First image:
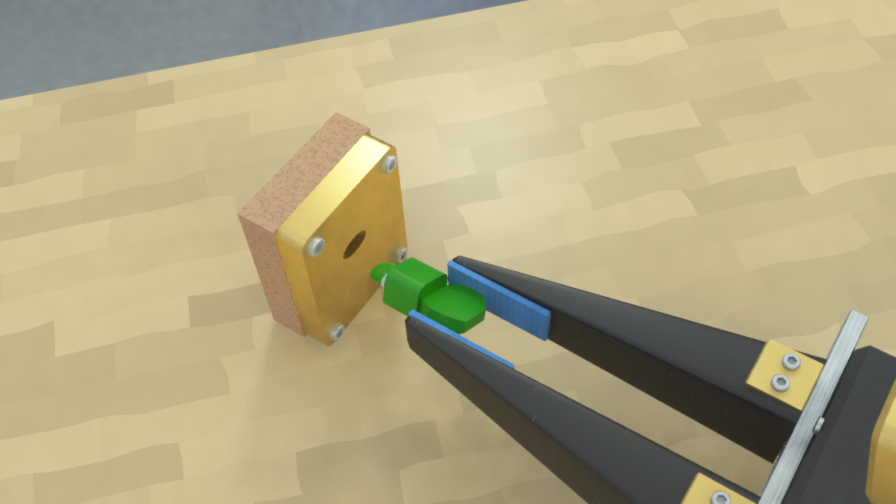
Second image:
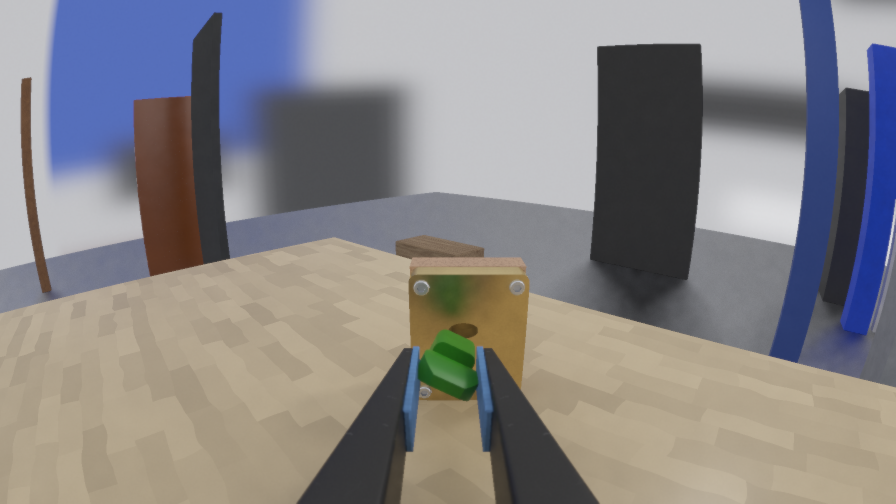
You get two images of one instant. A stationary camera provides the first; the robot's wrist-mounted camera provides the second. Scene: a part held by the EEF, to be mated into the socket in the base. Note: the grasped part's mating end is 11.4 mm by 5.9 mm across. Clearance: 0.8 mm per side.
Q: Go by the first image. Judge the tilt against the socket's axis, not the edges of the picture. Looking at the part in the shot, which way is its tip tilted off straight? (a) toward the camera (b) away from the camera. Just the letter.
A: b
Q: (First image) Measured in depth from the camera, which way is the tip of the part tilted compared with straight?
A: Away from the camera
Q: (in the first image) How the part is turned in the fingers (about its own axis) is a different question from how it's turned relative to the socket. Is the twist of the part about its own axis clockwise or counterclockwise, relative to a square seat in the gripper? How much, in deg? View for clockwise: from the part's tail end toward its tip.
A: clockwise, 26 degrees
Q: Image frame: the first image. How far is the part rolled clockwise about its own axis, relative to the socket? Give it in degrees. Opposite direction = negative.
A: 26
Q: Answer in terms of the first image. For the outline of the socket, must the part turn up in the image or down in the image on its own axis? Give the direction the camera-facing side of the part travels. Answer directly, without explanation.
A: down
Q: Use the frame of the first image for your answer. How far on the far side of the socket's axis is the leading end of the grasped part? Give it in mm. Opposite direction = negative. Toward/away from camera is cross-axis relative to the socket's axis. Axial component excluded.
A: -3.5
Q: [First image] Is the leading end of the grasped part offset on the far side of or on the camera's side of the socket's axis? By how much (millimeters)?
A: camera's side, 3.5 mm
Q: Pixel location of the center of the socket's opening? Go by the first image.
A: [354, 244]
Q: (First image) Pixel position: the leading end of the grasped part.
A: [378, 269]
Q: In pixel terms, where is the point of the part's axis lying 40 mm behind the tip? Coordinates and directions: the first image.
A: [475, 320]
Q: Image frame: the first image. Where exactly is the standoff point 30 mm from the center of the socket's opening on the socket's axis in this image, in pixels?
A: [427, 283]
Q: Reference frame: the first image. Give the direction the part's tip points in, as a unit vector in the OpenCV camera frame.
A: [-0.79, -0.39, 0.46]
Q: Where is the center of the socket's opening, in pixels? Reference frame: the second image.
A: [463, 330]
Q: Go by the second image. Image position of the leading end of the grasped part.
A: [452, 342]
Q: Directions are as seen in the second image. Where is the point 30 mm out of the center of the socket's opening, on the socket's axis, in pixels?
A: [466, 366]
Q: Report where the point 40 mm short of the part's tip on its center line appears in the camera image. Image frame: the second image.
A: [446, 386]
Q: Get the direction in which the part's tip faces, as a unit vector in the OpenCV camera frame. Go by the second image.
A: [0.06, -0.14, 0.99]
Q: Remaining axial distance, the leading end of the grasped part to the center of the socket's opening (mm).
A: 13.7 mm
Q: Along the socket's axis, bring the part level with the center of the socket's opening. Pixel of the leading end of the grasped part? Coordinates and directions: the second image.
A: [452, 327]
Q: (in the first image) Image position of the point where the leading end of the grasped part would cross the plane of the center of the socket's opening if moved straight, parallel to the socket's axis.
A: [345, 252]
